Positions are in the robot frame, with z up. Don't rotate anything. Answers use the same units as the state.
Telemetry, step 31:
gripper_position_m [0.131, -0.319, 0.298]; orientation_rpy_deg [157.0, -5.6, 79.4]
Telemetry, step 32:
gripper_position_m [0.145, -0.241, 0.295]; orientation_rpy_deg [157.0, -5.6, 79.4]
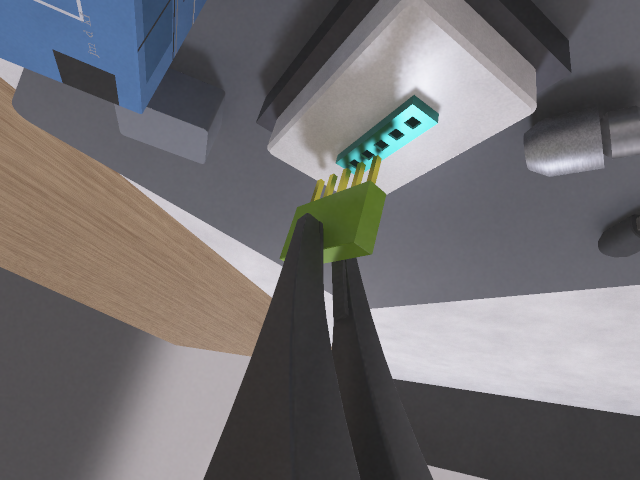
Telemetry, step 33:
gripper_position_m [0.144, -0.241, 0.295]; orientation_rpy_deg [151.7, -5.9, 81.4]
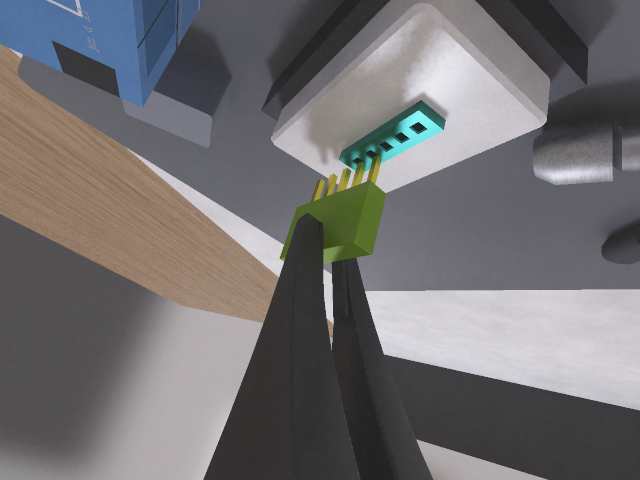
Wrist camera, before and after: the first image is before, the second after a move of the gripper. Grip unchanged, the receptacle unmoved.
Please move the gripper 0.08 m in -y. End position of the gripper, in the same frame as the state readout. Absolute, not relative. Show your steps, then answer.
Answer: Now at [0.144, -0.241, 0.295]
Move by [0.000, -0.080, 0.000]
x: 0.144 + 0.000 = 0.144
y: -0.241 - 0.080 = -0.321
z: 0.295 + 0.000 = 0.295
Answer: [0.144, -0.321, 0.295]

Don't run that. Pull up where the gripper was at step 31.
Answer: [0.131, -0.319, 0.298]

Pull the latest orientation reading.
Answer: [151.7, -5.9, 81.4]
